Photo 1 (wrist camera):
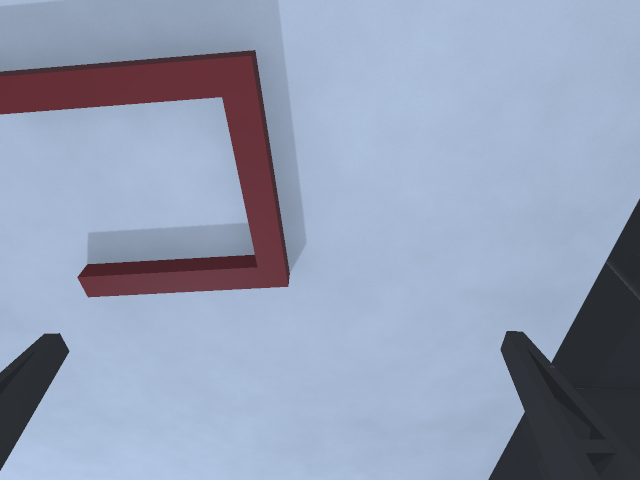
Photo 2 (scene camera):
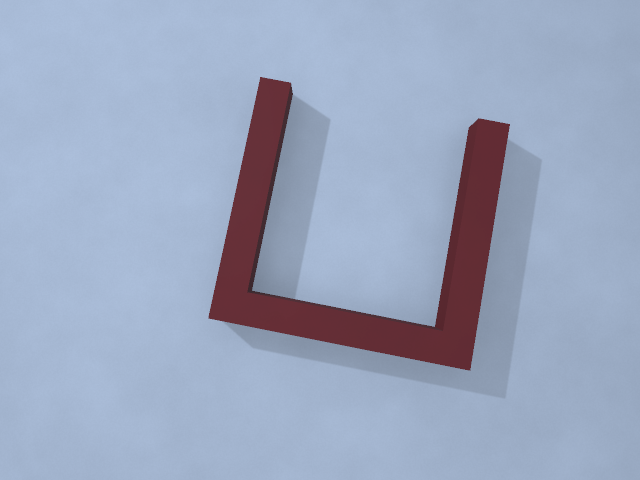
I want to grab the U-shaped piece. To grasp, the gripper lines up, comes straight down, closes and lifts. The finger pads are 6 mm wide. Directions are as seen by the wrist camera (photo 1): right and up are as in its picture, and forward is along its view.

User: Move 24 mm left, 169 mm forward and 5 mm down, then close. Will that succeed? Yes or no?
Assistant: No
